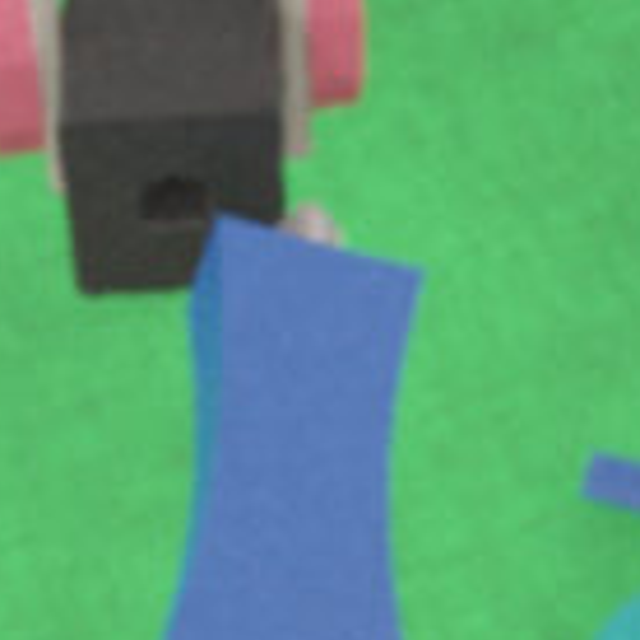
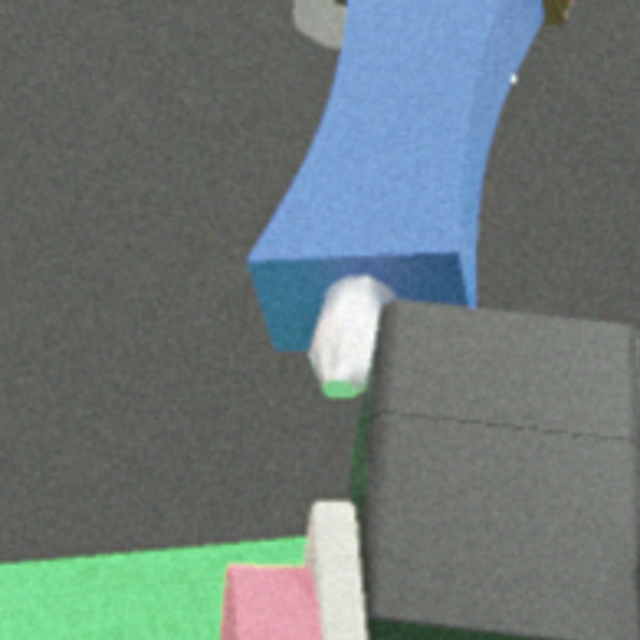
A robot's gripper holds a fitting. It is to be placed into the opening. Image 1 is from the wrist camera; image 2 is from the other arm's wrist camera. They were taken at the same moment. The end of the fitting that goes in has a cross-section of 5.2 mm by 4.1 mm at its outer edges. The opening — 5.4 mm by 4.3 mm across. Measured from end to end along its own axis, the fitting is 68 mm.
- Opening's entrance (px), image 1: (176, 207)
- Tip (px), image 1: (310, 214)
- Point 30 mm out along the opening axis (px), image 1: (186, 510)
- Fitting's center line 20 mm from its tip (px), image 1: (295, 407)
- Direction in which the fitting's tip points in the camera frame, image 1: [0.10, -0.64, 0.76]
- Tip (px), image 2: (339, 390)
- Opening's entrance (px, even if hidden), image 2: (487, 397)
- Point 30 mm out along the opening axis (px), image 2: (495, 104)
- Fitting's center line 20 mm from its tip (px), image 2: (391, 194)
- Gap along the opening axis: 0.3 mm
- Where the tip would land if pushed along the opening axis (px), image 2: (339, 393)
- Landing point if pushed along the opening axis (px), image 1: (309, 212)
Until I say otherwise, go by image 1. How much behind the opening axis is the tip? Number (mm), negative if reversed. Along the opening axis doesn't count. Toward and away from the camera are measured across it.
+1.4
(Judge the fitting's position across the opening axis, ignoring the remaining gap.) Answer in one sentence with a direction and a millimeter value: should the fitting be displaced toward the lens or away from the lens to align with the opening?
It should be displaced 1.4 mm toward the lens.
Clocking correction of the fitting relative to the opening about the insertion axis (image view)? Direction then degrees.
CCW 18 deg
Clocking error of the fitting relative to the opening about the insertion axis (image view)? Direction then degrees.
CW 18 deg
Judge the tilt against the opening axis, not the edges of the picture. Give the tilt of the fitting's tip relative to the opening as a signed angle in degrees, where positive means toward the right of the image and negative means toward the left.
+7°
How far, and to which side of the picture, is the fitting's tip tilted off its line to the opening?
7° to the right
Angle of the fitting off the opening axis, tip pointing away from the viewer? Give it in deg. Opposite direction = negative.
0
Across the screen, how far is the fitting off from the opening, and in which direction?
9.7 mm to the right
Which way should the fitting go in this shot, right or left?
It should go left.
